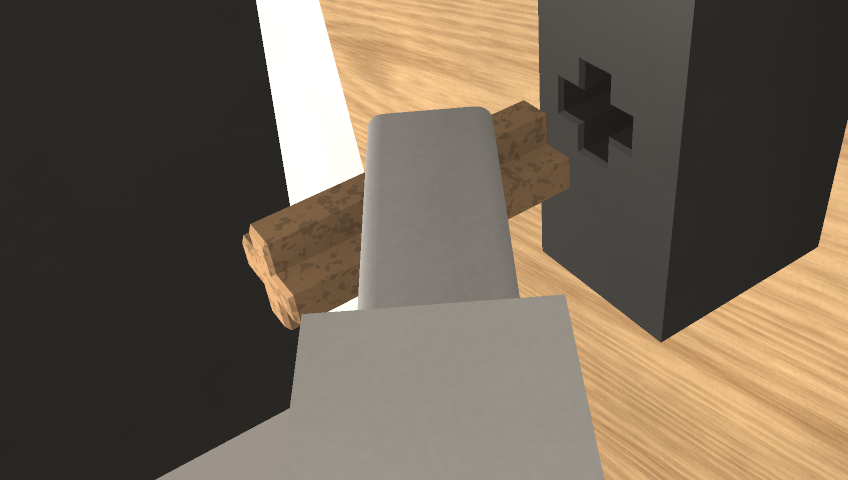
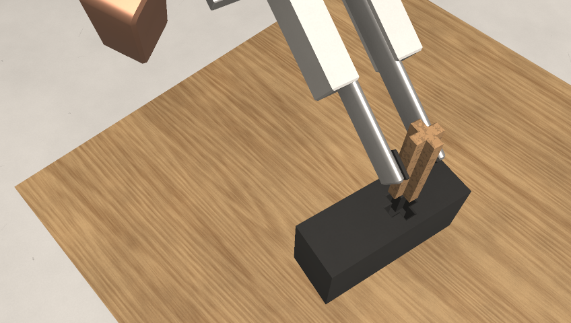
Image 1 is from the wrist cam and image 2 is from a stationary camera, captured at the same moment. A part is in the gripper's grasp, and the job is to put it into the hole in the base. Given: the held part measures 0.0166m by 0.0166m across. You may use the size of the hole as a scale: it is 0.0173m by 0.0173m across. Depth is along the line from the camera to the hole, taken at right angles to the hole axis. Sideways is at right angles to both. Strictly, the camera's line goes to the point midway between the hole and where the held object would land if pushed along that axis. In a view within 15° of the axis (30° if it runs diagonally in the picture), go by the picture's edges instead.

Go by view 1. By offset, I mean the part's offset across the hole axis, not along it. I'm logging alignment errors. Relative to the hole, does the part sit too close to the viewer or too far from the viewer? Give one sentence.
It sits too close to the viewer.
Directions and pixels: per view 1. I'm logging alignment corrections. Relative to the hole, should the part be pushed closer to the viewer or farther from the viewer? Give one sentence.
It should be pushed farther from the viewer.
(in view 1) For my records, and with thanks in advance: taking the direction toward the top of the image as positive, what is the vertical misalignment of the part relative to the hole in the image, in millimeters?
-1.4 mm
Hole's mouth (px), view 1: (593, 114)
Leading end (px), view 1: (539, 149)
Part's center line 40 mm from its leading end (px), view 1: (325, 252)
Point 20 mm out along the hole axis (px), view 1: (499, 157)
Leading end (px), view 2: (403, 189)
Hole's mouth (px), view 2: (400, 204)
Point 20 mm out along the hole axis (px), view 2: (408, 185)
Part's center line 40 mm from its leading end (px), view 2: (422, 144)
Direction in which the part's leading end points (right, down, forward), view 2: [-0.03, 0.56, 0.83]
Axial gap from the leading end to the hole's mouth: 13.6 mm
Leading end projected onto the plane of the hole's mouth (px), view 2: (398, 201)
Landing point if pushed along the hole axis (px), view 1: (602, 119)
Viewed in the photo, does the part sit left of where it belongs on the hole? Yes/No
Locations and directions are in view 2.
Yes
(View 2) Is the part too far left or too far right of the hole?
left
